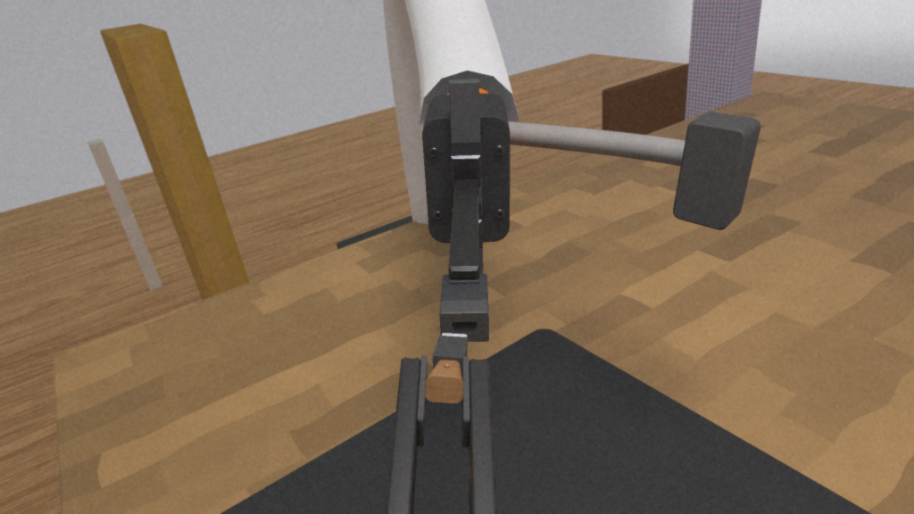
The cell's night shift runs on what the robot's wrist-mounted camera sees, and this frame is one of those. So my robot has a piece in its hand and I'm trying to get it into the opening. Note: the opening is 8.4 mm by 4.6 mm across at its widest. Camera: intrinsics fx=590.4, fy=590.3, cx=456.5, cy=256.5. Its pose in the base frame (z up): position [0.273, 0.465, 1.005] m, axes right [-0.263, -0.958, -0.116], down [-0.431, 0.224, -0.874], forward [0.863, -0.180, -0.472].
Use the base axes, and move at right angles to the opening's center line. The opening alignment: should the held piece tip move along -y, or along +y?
-y
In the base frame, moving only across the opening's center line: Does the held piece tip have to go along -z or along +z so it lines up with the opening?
-z
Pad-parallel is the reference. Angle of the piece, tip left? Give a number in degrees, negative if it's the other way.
-4
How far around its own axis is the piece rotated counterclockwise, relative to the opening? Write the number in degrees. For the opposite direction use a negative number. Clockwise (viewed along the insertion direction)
-4
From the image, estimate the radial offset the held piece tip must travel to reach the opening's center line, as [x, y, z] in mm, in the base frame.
[-0.7, -2.3, -4.4]
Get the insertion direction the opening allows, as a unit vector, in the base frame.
[0.96, -0.29, 0.01]
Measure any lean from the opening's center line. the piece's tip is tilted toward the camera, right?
no
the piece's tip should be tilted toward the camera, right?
yes
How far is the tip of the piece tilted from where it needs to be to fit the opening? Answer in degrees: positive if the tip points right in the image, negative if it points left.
+3°
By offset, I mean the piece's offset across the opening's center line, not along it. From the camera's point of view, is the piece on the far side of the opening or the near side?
The near side
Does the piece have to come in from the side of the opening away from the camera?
No
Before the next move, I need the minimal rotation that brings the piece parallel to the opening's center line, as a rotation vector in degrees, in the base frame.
[-5, -17, 1]
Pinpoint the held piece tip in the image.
(454, 339)
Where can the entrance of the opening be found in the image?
(464, 327)
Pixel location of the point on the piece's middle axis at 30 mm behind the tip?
(446, 379)
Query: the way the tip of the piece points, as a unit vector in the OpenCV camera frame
[0.07, -0.20, 0.98]
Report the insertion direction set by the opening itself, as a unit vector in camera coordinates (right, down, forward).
[0.02, -0.49, 0.87]
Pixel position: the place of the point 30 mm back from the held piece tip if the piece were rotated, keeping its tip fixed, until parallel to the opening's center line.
(451, 409)
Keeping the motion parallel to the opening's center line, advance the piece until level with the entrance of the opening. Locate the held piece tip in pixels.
(455, 317)
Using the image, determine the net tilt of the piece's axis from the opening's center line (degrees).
18 degrees
